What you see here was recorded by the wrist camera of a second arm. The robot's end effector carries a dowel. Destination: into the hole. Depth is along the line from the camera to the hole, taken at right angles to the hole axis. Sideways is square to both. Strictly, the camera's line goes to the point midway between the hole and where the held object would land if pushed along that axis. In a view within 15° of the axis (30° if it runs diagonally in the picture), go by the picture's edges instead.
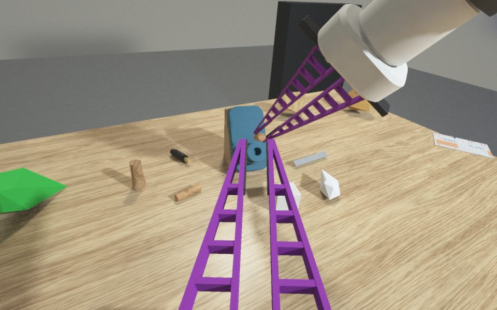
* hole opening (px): (257, 151)
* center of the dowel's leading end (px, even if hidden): (257, 137)
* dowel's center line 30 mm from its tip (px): (261, 137)
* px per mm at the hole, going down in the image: 0.8
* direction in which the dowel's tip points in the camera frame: [-0.11, -0.06, 0.99]
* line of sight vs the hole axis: 17 degrees
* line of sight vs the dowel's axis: 8 degrees
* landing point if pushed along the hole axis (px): (254, 138)
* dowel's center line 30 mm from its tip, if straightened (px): (264, 133)

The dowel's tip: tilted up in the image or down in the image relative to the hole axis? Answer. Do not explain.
up

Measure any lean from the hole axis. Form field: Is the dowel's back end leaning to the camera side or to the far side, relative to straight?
The back end leans 10° to the camera side.

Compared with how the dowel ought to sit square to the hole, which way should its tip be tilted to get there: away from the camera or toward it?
Toward it
